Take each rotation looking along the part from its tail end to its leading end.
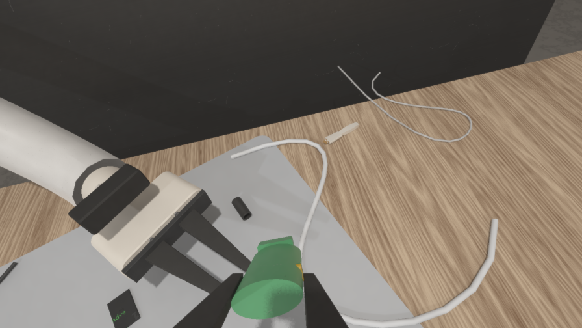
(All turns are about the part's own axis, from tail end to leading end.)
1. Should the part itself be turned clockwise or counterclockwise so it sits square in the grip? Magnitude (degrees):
Clockwise, 11°
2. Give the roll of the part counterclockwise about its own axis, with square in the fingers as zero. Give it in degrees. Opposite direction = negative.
+11
